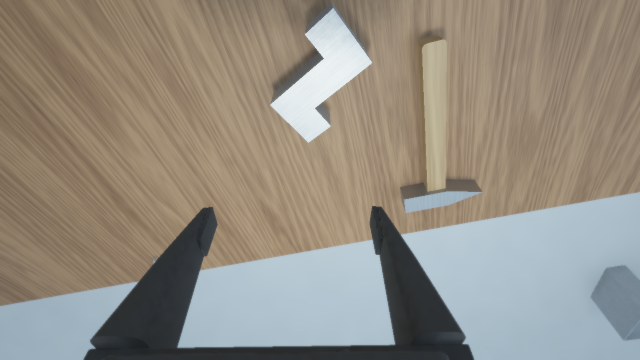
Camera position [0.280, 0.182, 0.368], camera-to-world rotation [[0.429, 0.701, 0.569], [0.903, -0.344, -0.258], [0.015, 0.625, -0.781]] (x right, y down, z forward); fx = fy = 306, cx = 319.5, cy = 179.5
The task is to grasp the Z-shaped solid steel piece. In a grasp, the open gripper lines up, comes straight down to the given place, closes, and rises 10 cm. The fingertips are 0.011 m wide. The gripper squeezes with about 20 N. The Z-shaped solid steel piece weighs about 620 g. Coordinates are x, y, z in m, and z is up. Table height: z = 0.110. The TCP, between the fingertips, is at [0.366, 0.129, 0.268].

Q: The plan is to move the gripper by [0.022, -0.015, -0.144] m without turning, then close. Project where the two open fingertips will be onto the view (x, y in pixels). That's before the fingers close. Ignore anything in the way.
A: [258, 119] and [339, 118]

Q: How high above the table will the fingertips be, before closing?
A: 0.013 m

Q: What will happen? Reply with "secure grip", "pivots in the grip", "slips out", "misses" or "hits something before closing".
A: pivots in the grip

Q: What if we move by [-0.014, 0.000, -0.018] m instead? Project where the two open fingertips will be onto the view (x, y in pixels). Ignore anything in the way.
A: [206, 169] and [355, 168]

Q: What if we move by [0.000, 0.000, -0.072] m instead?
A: [243, 135] and [354, 134]
